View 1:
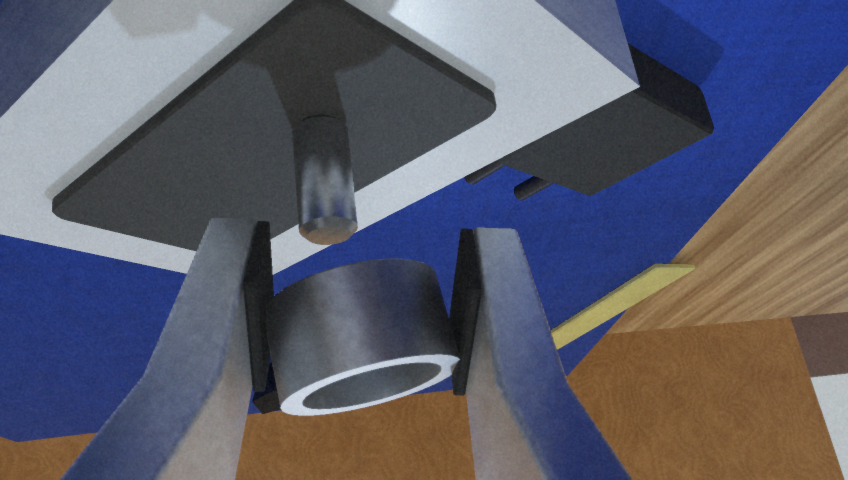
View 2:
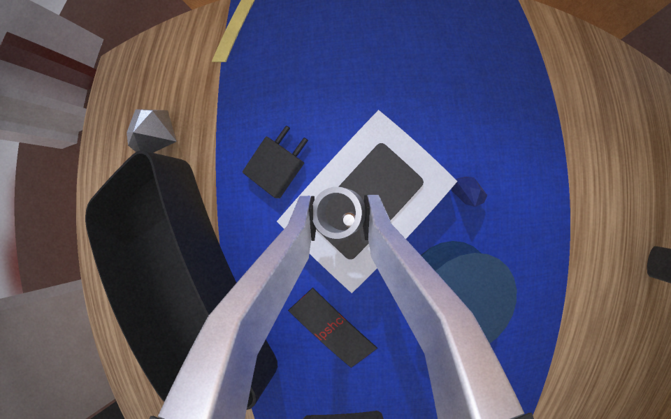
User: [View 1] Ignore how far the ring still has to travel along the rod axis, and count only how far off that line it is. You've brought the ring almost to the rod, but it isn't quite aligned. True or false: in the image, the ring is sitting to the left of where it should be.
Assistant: False
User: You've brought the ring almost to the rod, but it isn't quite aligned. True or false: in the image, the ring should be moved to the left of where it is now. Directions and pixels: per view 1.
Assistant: True
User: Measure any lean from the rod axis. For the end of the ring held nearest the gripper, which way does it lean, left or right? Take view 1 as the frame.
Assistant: right
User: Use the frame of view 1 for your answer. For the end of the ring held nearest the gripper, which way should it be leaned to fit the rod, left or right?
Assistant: left
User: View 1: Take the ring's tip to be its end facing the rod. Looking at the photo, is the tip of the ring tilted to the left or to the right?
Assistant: To the left.
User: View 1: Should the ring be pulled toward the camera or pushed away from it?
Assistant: pulled
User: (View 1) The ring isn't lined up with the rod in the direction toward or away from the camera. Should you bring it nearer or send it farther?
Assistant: Nearer
